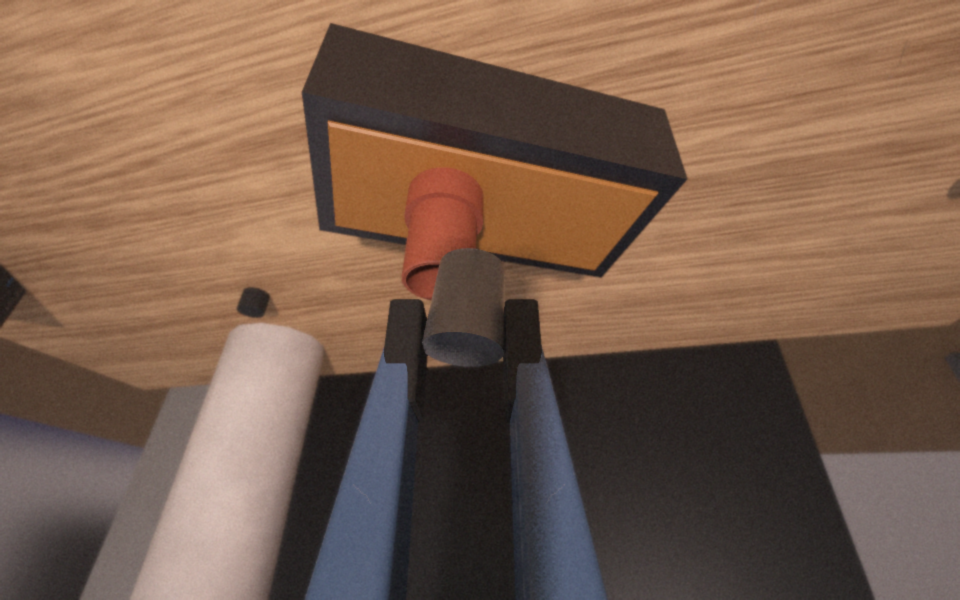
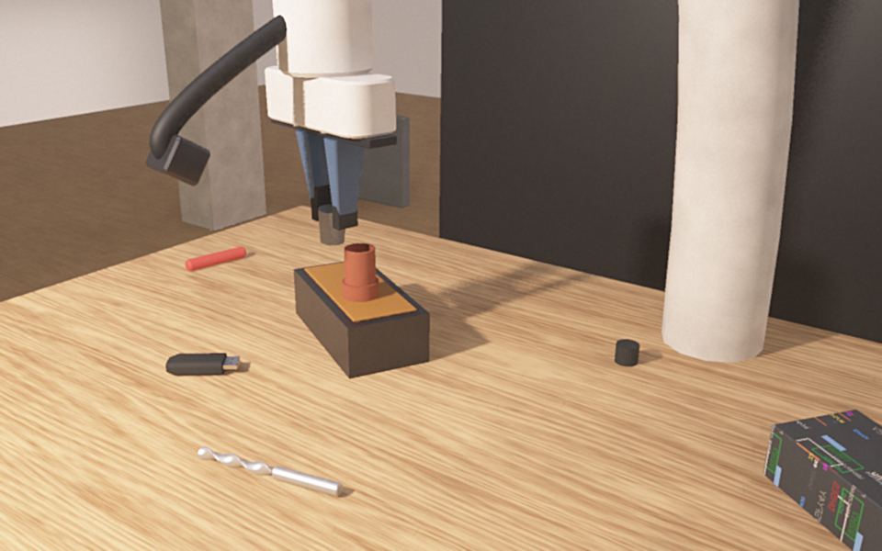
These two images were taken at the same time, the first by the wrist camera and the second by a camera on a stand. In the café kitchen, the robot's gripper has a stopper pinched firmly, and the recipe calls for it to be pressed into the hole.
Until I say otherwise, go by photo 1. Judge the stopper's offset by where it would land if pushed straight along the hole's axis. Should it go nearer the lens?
No
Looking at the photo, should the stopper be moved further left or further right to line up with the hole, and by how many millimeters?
Further left, 9.1 mm
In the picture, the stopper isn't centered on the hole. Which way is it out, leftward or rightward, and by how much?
Rightward, 9.1 mm
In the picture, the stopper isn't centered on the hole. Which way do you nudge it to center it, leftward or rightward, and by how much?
Leftward, 9.1 mm
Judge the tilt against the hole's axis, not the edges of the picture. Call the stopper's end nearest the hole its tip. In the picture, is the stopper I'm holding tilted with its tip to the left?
No
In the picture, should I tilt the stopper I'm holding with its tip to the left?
Yes
